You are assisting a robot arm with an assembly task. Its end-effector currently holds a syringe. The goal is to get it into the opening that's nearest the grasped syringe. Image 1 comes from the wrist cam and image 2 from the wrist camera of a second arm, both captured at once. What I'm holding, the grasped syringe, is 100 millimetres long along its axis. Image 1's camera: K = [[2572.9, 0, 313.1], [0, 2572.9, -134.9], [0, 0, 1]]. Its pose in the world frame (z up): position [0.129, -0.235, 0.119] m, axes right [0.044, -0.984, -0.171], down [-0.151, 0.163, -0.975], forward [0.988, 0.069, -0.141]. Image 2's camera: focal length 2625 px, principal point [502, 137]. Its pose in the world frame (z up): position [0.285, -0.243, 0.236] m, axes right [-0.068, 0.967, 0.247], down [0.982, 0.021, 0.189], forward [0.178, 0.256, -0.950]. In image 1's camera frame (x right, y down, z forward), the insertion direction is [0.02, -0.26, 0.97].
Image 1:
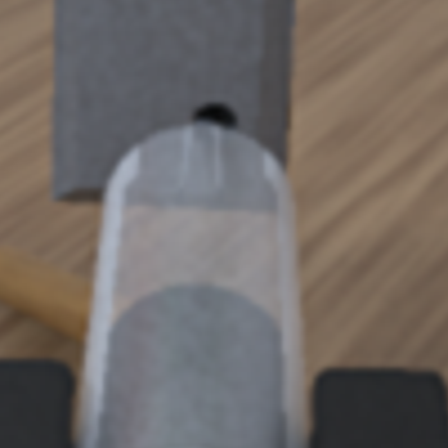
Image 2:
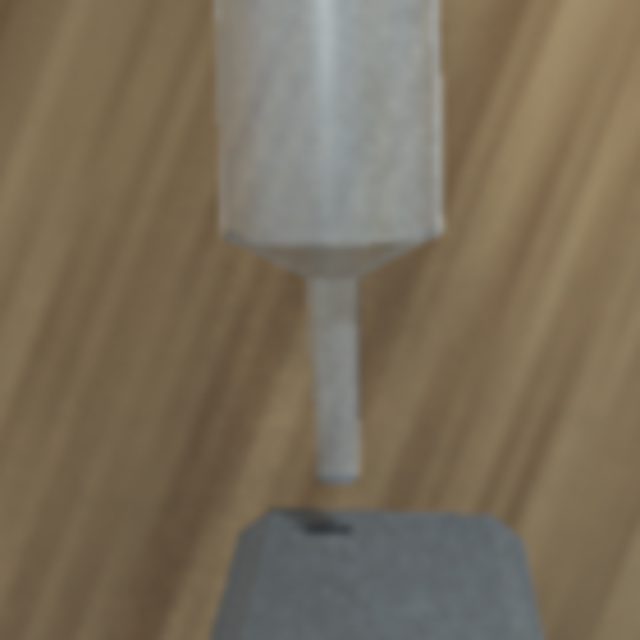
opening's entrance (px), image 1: [214, 124]
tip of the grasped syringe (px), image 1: [202, 135]
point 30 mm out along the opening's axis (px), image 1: [189, 267]
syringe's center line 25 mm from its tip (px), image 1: [198, 257]
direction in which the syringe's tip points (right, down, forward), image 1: [-0.03, -0.27, 0.96]
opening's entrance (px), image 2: [322, 529]
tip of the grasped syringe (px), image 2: [336, 478]
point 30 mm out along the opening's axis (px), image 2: [338, 92]
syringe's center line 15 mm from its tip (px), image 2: [332, 260]
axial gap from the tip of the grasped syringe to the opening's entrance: 4 mm
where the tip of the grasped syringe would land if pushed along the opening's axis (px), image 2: [334, 530]
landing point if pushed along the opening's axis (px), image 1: [205, 120]
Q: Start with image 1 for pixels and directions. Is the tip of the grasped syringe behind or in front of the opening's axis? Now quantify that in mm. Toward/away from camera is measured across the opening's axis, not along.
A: 0 mm
